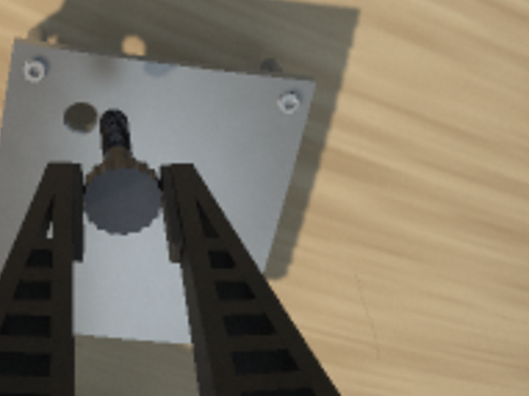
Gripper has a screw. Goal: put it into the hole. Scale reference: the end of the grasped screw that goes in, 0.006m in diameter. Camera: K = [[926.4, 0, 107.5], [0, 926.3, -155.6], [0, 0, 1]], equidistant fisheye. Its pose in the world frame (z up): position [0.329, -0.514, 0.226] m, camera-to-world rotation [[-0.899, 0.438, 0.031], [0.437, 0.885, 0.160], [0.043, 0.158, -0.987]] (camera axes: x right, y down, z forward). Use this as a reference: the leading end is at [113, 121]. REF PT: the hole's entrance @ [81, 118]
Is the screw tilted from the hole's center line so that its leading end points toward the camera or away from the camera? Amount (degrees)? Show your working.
If it were straight, the screw would be seen about 26° from end-on
It's seen about 26° from end-on
Its back end leans 26 - 26 = 0°
So: 0°

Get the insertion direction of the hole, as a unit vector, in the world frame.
[0.00, 0.00, -1.00]

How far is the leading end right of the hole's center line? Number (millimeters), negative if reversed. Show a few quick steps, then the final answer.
Leading end at [113, 121], hole at [81, 118]
Gap along the axis ≈ 13.5 mm
Pushed straight in, it lands at [110, 94]
Its miss has a component of 30.8 px right
Scale that way ≈ 4.51 px/mm
Offset = 30.8 / 4.51 = 6.8 mm
So: 6.8

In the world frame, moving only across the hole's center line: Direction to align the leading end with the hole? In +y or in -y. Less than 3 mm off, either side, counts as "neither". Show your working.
Move right ≈ -6.8 mm, along [-0.92, 0.38, 0.00]
Move away from the camera ≈ 5.4 mm, along [0.38, 0.92, 0.00]
y: -6.8 × 0.38 + 5.4 × 0.92 = 2.4 mm
So: neither

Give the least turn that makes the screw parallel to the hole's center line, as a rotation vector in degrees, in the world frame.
[0, 0, 0]

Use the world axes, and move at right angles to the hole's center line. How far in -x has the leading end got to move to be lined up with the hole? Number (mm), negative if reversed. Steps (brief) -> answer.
Move right ≈ -6.8 mm, along [-0.92, 0.38, 0.00]
Move away from the camera ≈ 5.4 mm, along [0.38, 0.92, 0.00]
x: -6.8 × -0.92 + 5.4 × 0.38 = 8.3 mm
So: -8.3

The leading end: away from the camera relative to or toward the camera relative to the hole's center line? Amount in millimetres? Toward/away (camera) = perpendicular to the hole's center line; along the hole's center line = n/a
5.4 mm toward

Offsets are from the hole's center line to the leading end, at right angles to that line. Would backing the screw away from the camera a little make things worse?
No

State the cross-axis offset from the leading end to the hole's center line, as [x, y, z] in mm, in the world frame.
[8.4, 2.3, 0.0]

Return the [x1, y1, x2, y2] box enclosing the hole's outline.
[65, 103, 97, 132]

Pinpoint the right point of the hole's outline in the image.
[97, 117]

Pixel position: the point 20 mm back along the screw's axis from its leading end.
[118, 167]

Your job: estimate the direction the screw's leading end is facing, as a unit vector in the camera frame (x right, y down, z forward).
[-0.04, -0.16, 0.99]

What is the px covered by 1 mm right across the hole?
4.5

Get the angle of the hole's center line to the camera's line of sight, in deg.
26

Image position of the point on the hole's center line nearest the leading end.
[82, 145]
